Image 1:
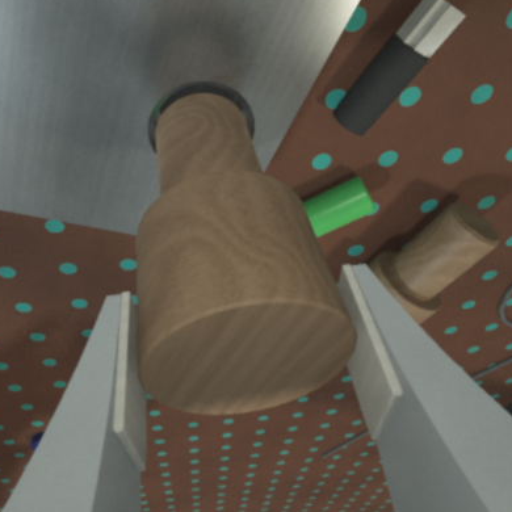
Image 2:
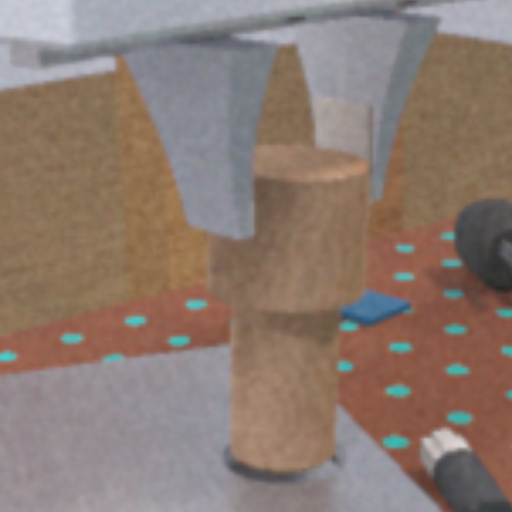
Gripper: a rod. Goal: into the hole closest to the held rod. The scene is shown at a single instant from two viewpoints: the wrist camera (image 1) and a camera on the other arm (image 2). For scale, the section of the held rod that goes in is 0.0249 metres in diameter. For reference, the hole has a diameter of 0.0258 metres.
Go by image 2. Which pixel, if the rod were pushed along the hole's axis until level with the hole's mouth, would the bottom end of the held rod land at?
(282, 455)
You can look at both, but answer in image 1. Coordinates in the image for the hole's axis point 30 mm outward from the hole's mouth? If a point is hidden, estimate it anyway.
(212, 202)
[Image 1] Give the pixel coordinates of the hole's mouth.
(201, 131)
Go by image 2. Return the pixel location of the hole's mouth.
(284, 455)
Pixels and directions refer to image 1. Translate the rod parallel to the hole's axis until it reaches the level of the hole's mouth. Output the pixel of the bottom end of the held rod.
(200, 130)
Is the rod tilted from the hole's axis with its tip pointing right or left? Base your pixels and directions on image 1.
left
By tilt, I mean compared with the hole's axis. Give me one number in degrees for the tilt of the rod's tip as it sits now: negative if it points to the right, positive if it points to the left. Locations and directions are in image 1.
+2°
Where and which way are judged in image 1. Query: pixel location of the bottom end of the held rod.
(200, 131)
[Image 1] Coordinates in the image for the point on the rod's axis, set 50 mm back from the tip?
(229, 270)
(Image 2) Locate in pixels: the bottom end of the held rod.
(282, 453)
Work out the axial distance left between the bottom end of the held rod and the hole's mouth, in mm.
0.6 mm
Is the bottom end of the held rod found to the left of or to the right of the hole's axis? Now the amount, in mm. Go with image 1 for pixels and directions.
left, 0.4 mm
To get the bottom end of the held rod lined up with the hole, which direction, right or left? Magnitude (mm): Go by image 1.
right, 0.4 mm
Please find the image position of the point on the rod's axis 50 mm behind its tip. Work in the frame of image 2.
(287, 250)
